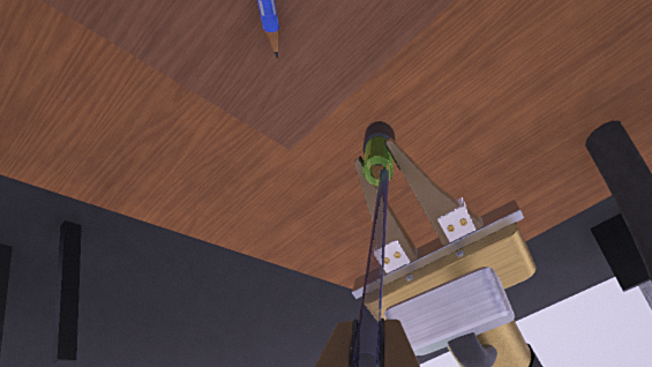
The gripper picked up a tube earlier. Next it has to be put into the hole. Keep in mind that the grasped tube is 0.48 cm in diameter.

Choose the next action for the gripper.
Swing the tube's tail end 10.6° away from the camera, pivoting on its tip. Shift the tube 4 mm left. Then guide it straight in.
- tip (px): (384, 173)
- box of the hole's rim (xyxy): [369, 163, 386, 179]
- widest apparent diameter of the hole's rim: 17 px
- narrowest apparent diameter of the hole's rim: 16 px
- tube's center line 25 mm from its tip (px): (383, 184)
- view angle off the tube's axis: 11.9°
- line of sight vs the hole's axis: 22.3°
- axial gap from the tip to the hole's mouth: 1 mm
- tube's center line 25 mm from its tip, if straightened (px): (384, 194)
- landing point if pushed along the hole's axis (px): (384, 172)
